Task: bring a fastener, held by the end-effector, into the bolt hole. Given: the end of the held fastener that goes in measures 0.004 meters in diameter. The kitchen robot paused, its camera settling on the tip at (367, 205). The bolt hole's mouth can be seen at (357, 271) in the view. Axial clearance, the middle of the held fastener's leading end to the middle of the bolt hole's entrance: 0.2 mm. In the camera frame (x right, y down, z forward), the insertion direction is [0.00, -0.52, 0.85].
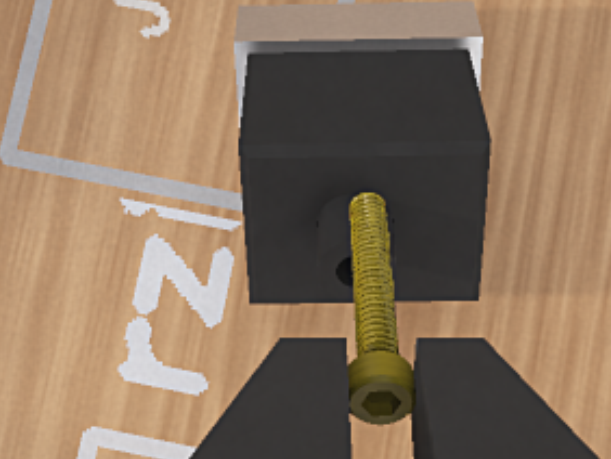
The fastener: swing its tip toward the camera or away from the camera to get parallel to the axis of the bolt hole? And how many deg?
0 degrees

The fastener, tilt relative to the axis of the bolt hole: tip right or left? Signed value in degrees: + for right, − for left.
0

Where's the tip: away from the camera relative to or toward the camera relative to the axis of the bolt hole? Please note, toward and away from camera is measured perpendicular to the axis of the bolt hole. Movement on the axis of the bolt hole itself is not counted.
Toward

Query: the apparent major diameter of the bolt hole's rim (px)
42 px

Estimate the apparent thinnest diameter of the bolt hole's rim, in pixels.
32 px

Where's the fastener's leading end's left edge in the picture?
(349, 206)

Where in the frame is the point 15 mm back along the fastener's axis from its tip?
(374, 302)

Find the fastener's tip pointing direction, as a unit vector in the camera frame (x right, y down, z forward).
[0.00, -0.52, 0.85]

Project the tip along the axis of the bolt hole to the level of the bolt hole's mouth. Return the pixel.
(367, 205)

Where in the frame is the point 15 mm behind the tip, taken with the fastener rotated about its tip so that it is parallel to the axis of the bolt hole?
(374, 302)
